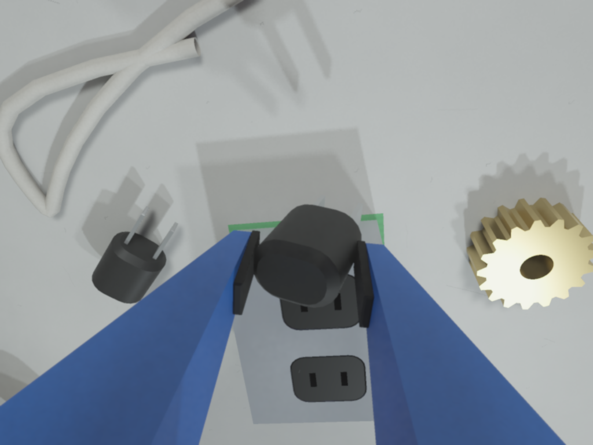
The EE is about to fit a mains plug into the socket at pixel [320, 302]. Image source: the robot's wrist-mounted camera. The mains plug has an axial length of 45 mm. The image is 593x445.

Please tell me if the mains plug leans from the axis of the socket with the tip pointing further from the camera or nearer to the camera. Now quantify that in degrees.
2° nearer

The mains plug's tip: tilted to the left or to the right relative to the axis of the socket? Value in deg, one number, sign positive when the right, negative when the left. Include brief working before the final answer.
Tip at (341, 207)
30 mm back along its center line: (311, 250)
If it were straight, that would be at (343, 249)
The difference has a component of 32.6 px to the left
At about 3.69 px/mm, that's 32.6 / 3.69 = 8.8 mm
Its rear end leans asin(8.8 / 30) = 17° that way, so its tip points to the right
Final answer: 17

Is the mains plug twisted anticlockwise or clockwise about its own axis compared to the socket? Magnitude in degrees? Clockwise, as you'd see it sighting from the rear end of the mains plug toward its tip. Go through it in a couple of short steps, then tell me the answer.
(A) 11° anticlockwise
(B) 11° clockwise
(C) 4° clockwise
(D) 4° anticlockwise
Across its tip, its midline runs from (320, 202) to (362, 211)
Matched to the socket, that would run from (320, 206) to (362, 208)
So it's rolled about 11° clockwise
Final answer: B

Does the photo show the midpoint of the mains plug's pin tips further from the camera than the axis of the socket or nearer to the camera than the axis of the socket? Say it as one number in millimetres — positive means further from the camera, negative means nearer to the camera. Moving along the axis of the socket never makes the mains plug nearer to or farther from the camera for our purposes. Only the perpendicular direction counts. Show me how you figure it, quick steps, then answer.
Tip at (341, 207), socket at (320, 302)
Gap along the axis ≈ 2.3 mm
Pushed straight in, it lands at (340, 204)
Its miss has a component of 97.8 px nearer to the camera
Scale that way ≈ 2.48 px/mm
Offset = 97.8 / 2.48 = 39.4 mm
Final answer: -39.4

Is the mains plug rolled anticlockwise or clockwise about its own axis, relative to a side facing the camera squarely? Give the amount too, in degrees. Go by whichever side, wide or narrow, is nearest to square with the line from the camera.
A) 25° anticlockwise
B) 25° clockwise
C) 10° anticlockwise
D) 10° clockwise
A

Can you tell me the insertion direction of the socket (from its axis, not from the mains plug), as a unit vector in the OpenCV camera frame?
[0.07, -0.42, 0.91]

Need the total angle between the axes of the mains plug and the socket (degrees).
17
